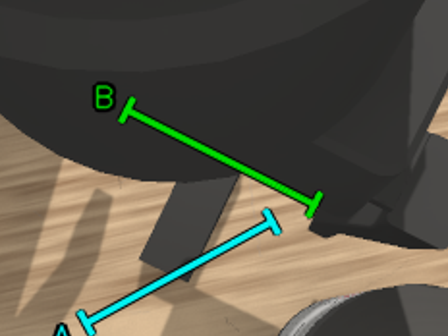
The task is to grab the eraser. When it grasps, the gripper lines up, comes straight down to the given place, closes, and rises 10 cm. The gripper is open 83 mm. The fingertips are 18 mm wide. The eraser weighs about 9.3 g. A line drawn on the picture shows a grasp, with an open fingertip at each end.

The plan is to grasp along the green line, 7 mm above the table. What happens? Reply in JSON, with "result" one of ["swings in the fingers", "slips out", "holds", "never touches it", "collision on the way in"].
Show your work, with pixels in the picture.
Open fingertips: (127, 110) and (314, 204)
Way in: clear.
The fingers overlap it by 4 mm from their tips.
Width at the pads: 19 mm
Once gripped, the pads press on it head-on.
Weight: about 9.3 g
Center of mass: (192, 213), 22 mm horizontally from the middle of where it's gripped
The pads can hold that.
Answer: {"result": "holds"}
